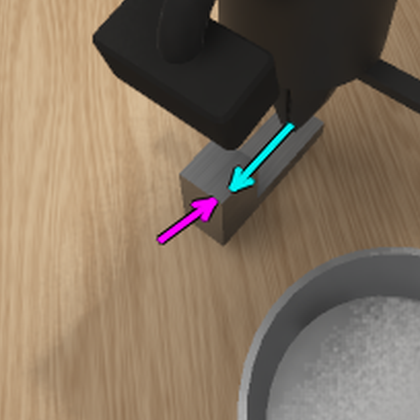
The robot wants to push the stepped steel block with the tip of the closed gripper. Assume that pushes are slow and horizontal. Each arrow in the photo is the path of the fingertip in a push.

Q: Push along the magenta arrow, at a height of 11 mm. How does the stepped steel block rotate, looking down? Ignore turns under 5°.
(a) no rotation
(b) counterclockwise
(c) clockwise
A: a
